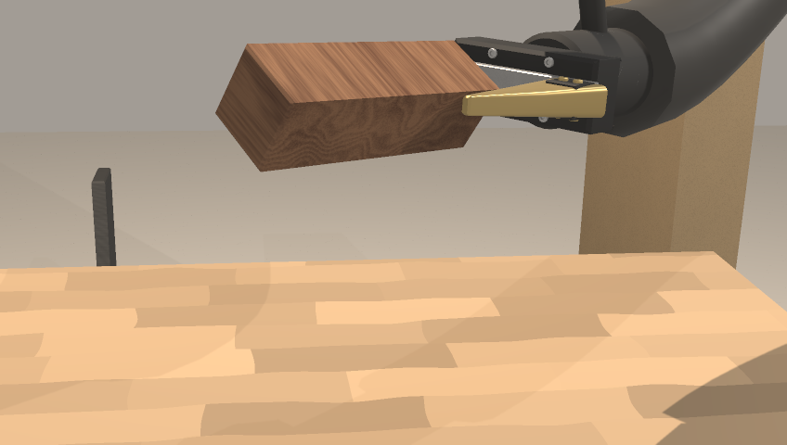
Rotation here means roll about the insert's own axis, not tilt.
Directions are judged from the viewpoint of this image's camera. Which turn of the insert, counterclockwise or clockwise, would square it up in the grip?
counterclockwise
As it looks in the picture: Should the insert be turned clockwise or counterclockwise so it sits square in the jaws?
counterclockwise
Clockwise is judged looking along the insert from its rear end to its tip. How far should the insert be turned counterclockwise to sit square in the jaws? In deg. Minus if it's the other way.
-31
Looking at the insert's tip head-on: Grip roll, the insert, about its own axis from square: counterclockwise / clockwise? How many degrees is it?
31° clockwise
